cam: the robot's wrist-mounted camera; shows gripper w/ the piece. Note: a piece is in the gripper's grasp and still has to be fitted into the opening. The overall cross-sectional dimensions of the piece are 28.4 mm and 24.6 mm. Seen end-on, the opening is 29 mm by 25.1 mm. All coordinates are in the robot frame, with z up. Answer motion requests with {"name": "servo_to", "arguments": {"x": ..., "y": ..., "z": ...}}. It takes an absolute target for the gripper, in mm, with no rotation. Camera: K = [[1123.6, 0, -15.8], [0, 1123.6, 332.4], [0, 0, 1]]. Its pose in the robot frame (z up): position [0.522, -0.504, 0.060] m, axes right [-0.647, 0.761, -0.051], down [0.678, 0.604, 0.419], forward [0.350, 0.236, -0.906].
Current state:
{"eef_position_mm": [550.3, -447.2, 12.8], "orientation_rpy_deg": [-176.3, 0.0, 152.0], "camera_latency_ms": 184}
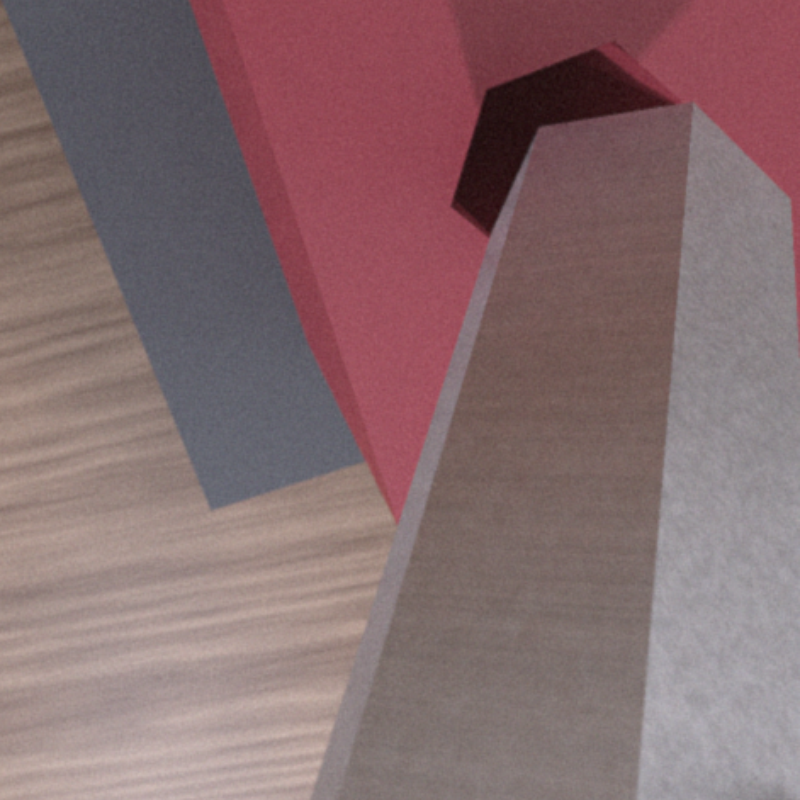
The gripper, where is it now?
[550.3, -447.2, 12.8]
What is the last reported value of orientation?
[-176.3, 0.0, 152.0]
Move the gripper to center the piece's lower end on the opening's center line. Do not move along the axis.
{"name": "servo_to", "arguments": {"x": 549.3, "y": -449.0, "z": 12.8}}
